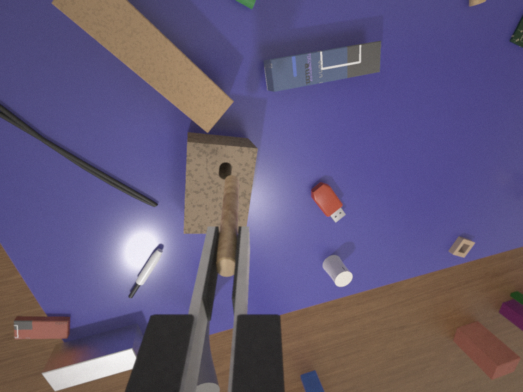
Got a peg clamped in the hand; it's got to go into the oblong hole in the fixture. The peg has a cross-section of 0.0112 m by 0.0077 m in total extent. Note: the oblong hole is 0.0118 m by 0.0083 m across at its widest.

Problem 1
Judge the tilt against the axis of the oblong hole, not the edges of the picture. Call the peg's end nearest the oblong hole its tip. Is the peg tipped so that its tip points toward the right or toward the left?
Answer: Its tip points toward the right.
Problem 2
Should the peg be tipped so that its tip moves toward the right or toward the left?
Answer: Its tip should move toward the left.
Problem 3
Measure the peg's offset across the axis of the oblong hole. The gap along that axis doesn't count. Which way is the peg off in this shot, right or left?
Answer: It's off to the right.
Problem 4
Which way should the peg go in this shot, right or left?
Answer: It should go left.
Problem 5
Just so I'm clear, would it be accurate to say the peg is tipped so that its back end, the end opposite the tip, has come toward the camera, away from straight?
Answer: No
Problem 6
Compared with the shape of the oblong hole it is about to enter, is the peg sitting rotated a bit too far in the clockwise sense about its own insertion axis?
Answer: No
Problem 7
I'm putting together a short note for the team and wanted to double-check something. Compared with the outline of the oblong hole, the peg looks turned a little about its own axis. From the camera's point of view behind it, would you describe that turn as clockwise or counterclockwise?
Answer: Counterclockwise
